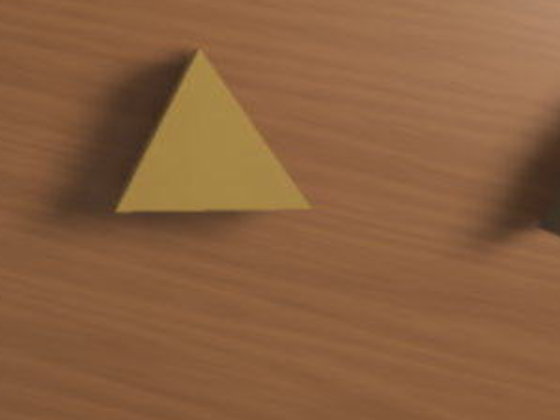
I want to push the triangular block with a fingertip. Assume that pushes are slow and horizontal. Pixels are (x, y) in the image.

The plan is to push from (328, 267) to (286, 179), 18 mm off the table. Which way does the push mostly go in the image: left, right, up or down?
up

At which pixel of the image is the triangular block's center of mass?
(205, 152)

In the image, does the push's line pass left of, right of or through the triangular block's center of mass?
Right of it

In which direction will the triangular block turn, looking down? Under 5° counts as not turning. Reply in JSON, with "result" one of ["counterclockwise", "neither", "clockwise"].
{"result": "counterclockwise"}
